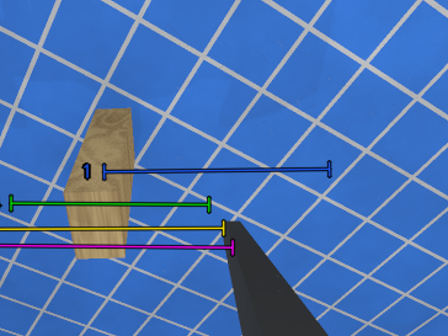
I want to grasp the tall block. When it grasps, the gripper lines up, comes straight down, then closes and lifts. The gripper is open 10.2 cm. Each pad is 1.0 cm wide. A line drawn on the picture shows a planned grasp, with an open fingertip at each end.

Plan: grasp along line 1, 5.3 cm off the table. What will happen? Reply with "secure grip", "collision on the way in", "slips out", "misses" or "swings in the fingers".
collision on the way in
